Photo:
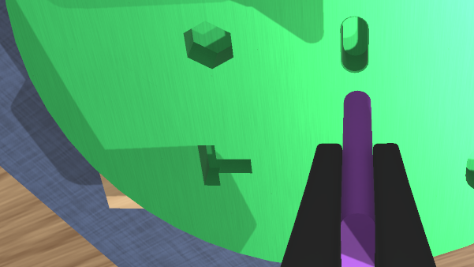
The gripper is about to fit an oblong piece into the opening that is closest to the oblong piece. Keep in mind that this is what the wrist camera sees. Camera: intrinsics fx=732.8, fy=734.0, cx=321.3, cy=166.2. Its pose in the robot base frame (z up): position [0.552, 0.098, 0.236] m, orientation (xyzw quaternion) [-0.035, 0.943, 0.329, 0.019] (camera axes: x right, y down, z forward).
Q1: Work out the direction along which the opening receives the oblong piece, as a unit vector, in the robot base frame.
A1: [0.00, 0.00, -1.00]
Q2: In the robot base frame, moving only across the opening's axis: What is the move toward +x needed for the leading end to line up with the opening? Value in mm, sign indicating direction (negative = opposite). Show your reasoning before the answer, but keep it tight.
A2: Move to the right ≈ -1.7 mm, along [-1.00, -0.05, 0.00]
Move away from the viewer ≈ 0.4 mm, along [-0.05, 1.00, 0.00]
x: -1.7 × -1.0 + 0.4 × -0.05 = 1.7 mm
Answer: +1.7
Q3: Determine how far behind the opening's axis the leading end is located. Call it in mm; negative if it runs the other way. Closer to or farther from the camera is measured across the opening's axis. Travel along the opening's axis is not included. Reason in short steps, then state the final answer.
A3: Leading end at (357, 120), opening at (354, 45)
Gap along the axis ≈ 39.5 mm
Pushed straight in, it lands at (360, 44)
Its miss has a component of 1.1 px toward the viewer
Scale that way ≈ 2.99 px/mm
Offset = 1.1 / 2.99 = 0.4 mm
Answer: -0.4
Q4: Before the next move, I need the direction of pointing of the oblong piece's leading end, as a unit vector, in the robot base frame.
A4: [0.02, 0.04, -1.00]
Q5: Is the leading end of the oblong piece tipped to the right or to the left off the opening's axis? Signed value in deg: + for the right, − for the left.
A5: -1
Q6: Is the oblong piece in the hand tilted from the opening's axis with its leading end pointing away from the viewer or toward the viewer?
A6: away
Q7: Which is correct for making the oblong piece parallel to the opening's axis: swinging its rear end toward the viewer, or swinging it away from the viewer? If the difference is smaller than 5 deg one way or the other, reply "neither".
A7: neither
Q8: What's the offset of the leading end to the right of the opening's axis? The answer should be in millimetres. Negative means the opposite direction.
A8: +1.7
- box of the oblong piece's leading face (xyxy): [343, 90, 371, 147]
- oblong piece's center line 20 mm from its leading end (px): (357, 166)
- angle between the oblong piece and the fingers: 0 deg
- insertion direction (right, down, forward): [0.06, -0.62, 0.78]
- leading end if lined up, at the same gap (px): (350, 121)
